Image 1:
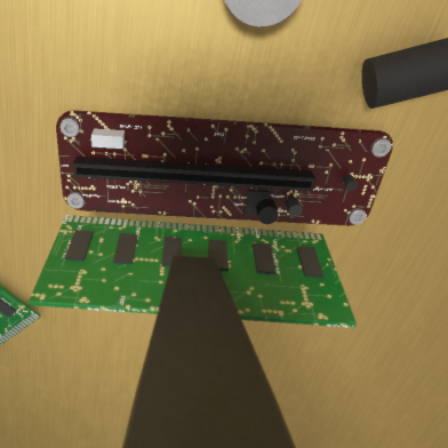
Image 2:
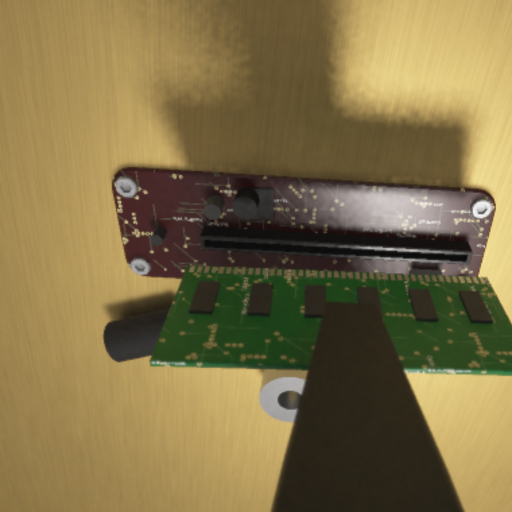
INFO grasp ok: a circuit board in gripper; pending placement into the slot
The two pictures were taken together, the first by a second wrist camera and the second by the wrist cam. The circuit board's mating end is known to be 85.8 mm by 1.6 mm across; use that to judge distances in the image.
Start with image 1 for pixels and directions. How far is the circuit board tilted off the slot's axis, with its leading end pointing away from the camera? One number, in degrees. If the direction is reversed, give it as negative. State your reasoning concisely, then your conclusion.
If it were straight, the circuit board would be seen about 31° from end-on
It's seen about 33° from end-on
Its back end leans 33 - 31 = 2° farther from the camera, so its leading end points closer to the camera
So: -2
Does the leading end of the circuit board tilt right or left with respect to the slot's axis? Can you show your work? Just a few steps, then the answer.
Leading end at x=194, y=226
10 mm back along its center line: x=194, y=243
If it were straight, that would be at x=195, y=242
The difference has a component of 1.1 px left
At about 3.16 px/mm, that's 1.1 / 3.16 = 0.3 mm
Its back end leans asin(0.3 / 10) = 2° that way, so its leading end points right
So: Right
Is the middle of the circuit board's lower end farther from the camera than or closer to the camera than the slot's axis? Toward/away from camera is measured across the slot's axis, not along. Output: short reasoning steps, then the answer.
Image 1: leading end at x=194, y=226, slot at x=195, y=177
Image 2: leading end at x=339, y=273, slot at x=337, y=251
Let g be the gap along the axis, d the offset away from image 1's camera, and s the offset to the right in image 1
s ≈ -1.1 mm
In image 1 it looks 15.7 mm out along the axis: 0.42 g + 0.91 d + 0.01 s = 15.7
In image 2 it looks 6.4 mm out along the axis: 0.49 g - 0.87 d + 0.05 s = 6.4
Solving: g = 24.1 mm, d = 6.1 mm
So: Farther
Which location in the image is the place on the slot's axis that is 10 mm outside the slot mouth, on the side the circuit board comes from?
x=195, y=190
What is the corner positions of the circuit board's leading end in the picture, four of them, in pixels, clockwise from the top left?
x=72, y=215, x=316, y=232, x=315, y=236, x=72, y=219
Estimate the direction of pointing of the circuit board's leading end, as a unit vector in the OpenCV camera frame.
[0.03, -0.63, 0.78]
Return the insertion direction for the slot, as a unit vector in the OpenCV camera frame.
[0.00, -0.60, 0.80]
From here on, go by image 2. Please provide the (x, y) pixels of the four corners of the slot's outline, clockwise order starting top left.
x=207, y=240, x=465, y=254, x=463, y=261, x=207, y=247
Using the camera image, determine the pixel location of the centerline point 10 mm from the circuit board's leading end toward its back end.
x=341, y=291
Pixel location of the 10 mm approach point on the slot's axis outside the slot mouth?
x=337, y=266
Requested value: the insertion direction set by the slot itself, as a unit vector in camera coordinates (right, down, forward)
[0.00, -0.60, 0.80]
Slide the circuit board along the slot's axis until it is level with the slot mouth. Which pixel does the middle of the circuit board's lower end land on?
x=339, y=234
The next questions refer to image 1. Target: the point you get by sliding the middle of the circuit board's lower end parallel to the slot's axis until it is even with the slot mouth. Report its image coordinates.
x=193, y=193
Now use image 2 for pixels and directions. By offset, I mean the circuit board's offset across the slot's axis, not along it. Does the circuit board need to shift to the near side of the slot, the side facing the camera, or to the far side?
far
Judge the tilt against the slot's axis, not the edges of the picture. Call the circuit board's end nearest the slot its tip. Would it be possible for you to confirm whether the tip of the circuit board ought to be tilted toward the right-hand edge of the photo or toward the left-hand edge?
It ought to be tilted toward the right-hand edge.
